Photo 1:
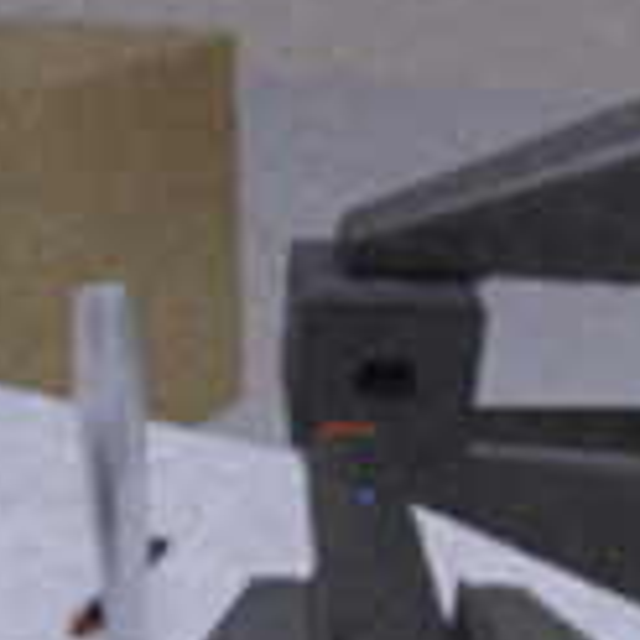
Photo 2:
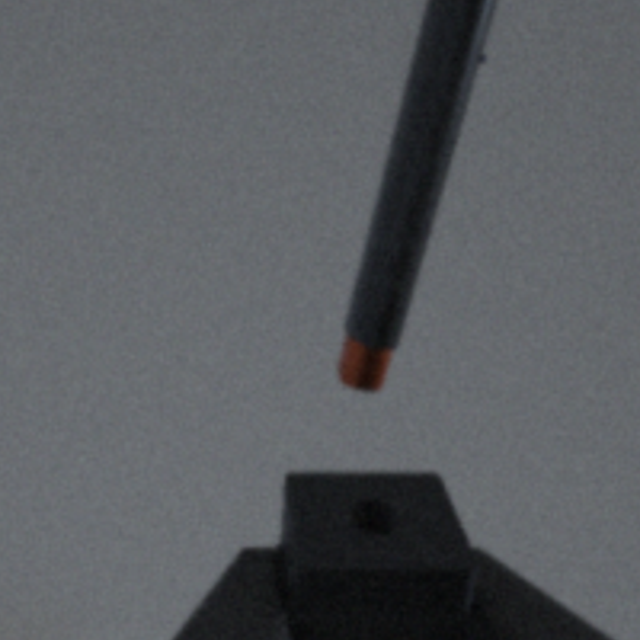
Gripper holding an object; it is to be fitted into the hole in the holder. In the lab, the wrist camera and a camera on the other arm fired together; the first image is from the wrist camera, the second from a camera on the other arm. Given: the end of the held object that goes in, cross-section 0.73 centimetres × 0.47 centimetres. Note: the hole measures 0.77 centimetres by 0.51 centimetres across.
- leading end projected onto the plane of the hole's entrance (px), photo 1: x=337, y=398
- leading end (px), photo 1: x=347, y=446
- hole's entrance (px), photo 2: x=374, y=516
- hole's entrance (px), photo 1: x=386, y=380
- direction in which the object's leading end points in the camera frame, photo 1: [0.08, -0.38, 0.92]
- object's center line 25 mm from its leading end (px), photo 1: x=360, y=511
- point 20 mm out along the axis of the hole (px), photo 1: x=407, y=451
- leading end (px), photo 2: x=358, y=380
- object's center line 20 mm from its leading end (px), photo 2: x=412, y=181
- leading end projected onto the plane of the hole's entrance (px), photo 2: x=346, y=492
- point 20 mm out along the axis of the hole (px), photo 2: x=397, y=341
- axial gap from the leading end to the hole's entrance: 13.7 mm
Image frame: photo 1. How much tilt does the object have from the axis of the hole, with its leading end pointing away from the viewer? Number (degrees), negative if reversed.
10
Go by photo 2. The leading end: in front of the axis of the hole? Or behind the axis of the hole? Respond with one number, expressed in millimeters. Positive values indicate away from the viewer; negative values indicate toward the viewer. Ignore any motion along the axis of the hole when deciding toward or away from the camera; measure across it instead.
4.9
